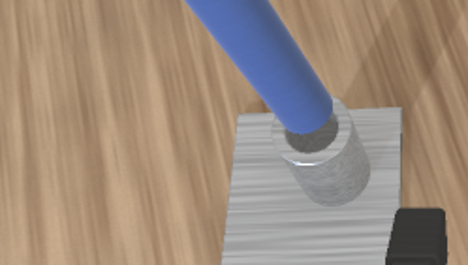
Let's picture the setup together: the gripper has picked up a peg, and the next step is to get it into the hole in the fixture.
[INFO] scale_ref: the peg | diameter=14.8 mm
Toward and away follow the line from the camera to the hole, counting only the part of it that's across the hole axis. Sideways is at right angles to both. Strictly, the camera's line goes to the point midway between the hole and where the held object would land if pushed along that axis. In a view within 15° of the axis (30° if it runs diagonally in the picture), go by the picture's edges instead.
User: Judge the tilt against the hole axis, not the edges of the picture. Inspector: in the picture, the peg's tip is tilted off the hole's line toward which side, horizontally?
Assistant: Right
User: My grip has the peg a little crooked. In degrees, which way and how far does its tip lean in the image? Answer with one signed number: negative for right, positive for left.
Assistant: -5°
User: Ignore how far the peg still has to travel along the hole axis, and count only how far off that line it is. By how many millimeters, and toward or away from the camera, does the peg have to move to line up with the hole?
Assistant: 1.4 mm away from the camera.
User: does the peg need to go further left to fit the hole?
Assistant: yes
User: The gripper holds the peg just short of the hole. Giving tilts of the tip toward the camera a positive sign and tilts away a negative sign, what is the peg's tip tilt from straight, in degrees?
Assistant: +7°
